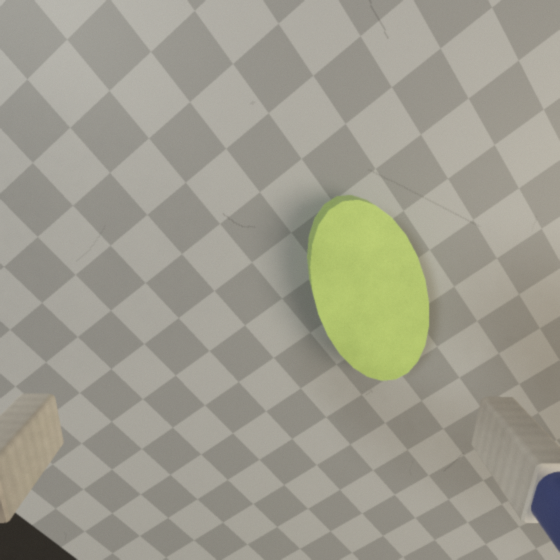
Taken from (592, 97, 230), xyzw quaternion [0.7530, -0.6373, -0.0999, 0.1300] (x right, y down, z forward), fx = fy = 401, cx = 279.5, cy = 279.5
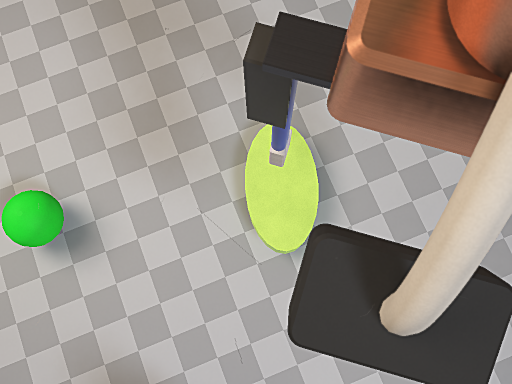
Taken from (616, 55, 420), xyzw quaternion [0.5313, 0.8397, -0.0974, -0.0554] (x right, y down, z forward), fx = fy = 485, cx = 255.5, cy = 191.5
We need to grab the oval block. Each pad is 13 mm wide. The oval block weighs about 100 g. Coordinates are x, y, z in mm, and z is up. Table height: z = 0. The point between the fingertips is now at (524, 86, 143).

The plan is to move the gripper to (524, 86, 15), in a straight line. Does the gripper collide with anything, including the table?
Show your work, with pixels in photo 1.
Path of the gripper's tip: (270, 420) to (271, 272)
Height above the table: 143 mm to 15 mm
After 122 mm, a finger hits the oval block at (370, 288).
Answer: Yes.
